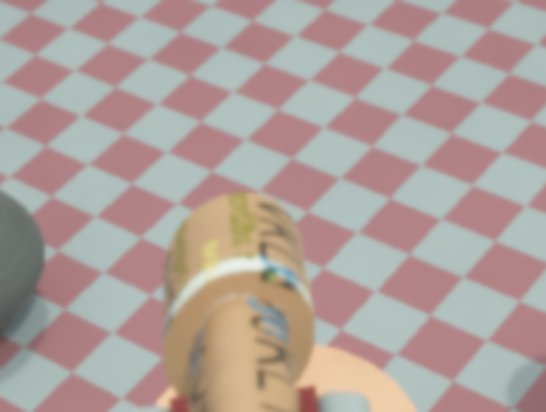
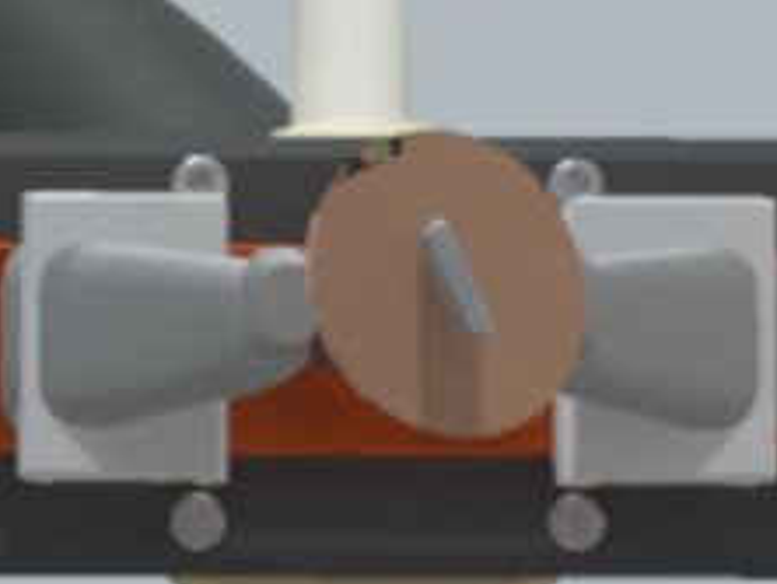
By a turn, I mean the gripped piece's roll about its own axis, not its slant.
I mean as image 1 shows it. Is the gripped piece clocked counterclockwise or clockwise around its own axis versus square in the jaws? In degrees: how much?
25° clockwise

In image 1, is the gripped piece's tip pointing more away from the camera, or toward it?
Away
